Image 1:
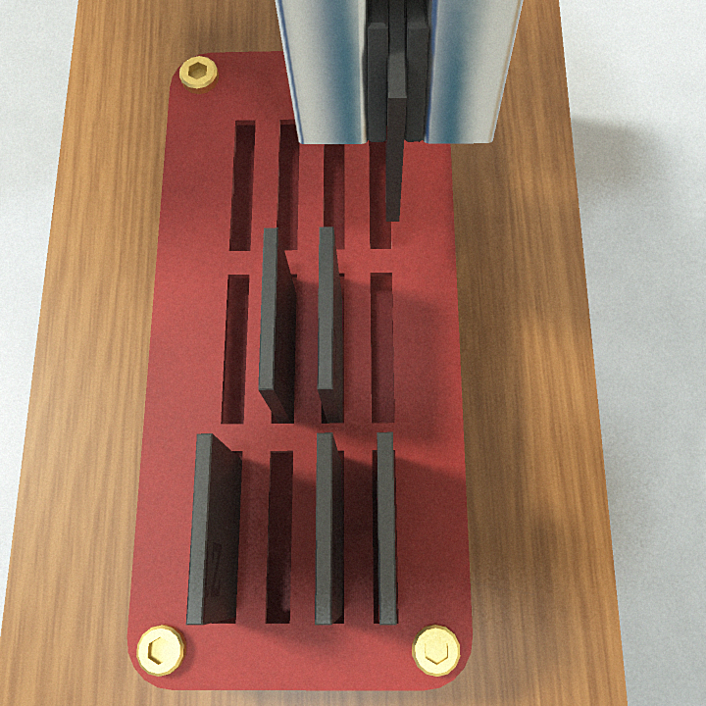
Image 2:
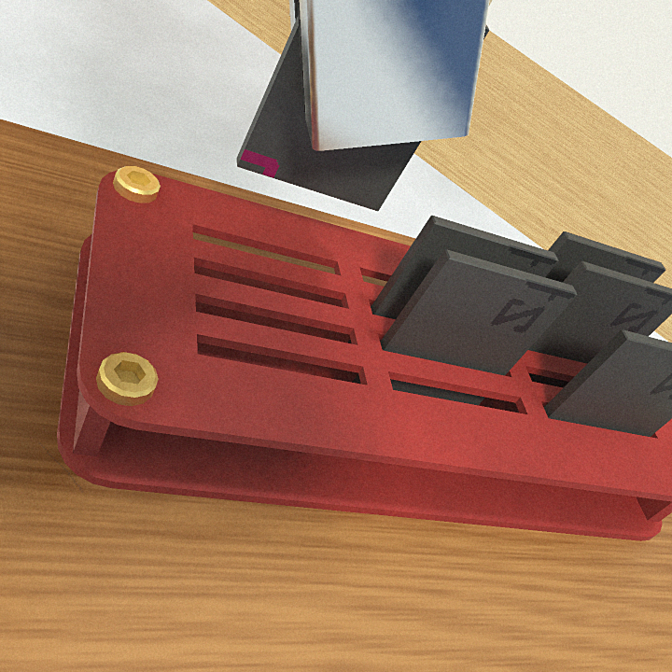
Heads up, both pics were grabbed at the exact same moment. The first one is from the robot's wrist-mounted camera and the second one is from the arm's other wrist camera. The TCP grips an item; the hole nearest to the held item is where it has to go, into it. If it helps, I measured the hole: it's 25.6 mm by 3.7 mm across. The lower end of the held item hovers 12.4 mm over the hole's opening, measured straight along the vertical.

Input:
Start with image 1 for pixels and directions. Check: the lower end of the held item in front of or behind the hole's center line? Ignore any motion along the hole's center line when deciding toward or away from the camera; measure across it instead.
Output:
in front
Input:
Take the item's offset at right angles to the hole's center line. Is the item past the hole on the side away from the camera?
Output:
No
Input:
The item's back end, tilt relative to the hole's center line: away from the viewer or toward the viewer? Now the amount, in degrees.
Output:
toward, 1 deg
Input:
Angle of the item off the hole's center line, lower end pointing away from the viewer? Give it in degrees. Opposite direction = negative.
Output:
1
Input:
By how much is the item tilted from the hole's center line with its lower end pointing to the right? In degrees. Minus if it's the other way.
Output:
0
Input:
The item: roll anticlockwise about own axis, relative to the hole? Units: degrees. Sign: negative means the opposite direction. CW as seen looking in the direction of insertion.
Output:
-1
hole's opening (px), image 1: (379, 181)
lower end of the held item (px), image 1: (392, 152)
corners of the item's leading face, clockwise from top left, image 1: (385, 86), (398, 86), (399, 222), (385, 222)
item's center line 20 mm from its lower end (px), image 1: (394, 72)
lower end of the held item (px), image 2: (309, 186)
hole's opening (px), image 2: (269, 250)
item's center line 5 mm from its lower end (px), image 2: (323, 160)
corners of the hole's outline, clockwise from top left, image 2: (192, 224), (337, 261), (341, 275), (193, 238)
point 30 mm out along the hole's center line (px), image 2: (349, 89)
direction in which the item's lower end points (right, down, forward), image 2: [-0.43, 0.66, 0.61]
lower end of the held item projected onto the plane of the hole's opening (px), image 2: (279, 246)
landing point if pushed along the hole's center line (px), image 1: (390, 191)
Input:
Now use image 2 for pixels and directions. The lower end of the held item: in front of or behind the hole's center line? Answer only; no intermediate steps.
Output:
behind
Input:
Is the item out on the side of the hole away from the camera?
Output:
Yes
